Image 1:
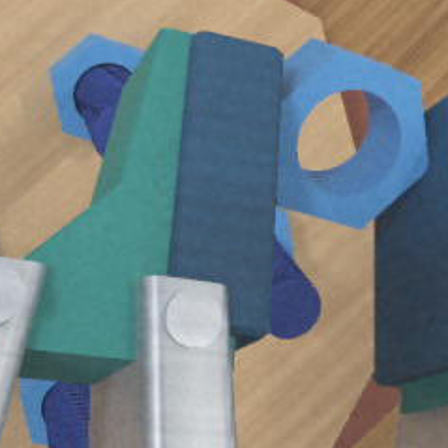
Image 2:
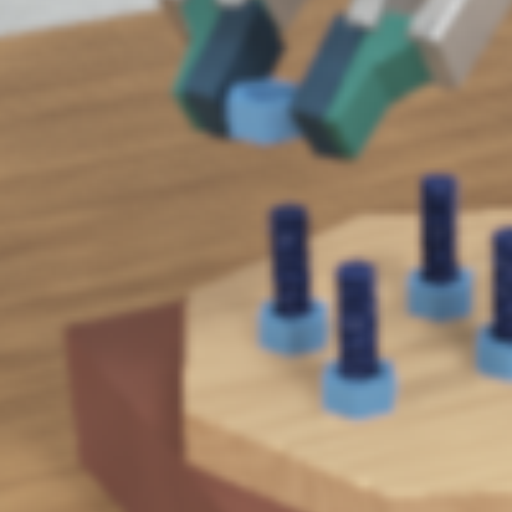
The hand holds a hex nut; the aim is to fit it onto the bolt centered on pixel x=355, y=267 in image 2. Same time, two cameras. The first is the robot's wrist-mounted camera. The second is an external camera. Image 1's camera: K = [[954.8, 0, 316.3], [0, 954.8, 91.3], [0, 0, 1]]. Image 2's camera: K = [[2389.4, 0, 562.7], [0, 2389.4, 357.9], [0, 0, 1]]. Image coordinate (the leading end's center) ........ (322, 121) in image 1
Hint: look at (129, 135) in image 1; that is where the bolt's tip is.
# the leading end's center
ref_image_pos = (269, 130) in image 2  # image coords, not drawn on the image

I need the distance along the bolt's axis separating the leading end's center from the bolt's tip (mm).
36
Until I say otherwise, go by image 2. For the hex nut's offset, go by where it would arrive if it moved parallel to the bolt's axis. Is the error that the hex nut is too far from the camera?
No
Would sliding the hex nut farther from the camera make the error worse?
No
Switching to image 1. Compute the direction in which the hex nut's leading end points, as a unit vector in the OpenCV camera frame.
[-0.32, -0.22, 0.92]
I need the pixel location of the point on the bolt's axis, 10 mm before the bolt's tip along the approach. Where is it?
(140, 155)
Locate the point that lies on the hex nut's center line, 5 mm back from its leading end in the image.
(338, 134)
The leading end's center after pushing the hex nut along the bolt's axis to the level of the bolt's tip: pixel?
(239, 61)
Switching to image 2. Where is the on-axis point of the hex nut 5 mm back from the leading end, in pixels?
(268, 108)
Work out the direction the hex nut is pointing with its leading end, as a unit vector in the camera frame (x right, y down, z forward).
[-0.01, 0.90, 0.43]
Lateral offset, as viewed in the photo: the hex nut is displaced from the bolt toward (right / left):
Left
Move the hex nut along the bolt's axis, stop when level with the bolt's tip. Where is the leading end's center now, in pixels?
(277, 280)
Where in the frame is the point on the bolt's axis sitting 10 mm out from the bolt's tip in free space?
(354, 227)
